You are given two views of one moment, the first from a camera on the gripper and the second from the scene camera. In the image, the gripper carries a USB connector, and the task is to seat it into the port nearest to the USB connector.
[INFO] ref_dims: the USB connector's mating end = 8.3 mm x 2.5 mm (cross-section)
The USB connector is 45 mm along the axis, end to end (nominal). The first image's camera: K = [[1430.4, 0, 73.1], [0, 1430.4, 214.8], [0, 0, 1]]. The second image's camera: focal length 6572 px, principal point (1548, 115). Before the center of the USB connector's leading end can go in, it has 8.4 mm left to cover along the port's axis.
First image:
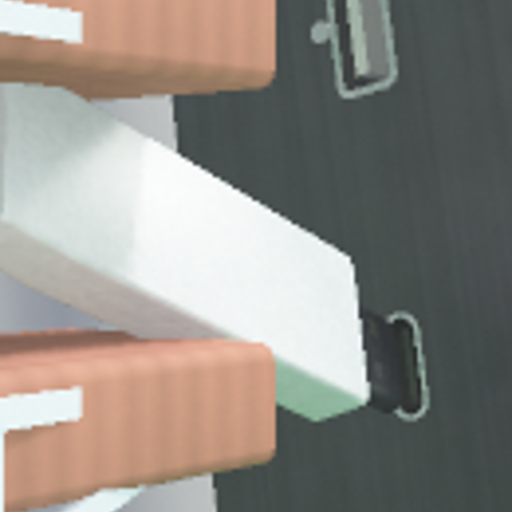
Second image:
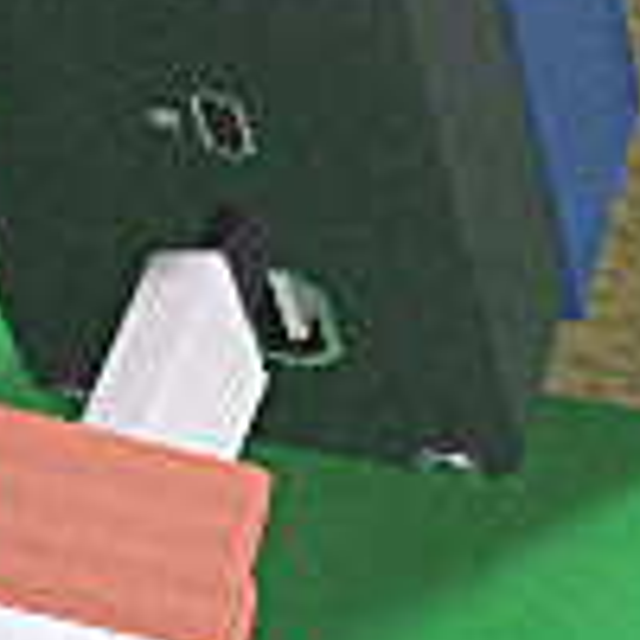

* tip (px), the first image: (386, 367)
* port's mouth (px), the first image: (405, 365)
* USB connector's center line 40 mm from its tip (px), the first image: (33, 178)
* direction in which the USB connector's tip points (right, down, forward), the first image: [0.71, 0.37, 0.60]
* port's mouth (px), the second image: (223, 124)
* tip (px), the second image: (241, 241)
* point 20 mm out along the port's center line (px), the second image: (147, 379)
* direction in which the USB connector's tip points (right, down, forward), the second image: [0.15, -0.69, 0.70]
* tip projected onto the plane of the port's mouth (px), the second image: (272, 135)
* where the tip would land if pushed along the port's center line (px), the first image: (441, 366)

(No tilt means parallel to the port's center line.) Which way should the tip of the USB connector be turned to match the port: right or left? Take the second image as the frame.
Left

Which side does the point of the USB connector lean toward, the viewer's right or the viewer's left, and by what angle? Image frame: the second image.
The viewer's right, 5°

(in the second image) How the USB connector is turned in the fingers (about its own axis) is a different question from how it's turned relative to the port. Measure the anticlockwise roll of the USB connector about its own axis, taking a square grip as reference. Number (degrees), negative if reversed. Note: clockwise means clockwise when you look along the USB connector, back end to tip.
+24

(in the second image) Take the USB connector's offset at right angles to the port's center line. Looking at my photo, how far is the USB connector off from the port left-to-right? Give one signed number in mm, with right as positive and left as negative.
+3.5 mm

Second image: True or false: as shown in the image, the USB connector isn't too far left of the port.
True

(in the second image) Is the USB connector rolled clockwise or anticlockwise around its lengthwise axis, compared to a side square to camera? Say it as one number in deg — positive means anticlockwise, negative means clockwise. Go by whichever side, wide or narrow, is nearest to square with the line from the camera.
+29

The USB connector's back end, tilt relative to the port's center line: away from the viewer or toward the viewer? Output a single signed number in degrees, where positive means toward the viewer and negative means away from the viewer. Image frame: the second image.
+18

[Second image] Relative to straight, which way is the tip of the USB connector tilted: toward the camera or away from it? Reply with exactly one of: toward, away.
away

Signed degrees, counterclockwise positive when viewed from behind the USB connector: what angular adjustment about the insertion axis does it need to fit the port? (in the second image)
-11

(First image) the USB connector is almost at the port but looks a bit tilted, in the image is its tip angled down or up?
its tip is angled down.

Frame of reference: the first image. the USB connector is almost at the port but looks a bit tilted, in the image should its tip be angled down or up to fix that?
its tip should be angled up.

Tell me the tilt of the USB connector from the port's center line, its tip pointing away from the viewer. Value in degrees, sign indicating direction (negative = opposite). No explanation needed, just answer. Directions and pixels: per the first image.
-2

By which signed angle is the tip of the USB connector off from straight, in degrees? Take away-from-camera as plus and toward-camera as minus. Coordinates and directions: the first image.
-2°
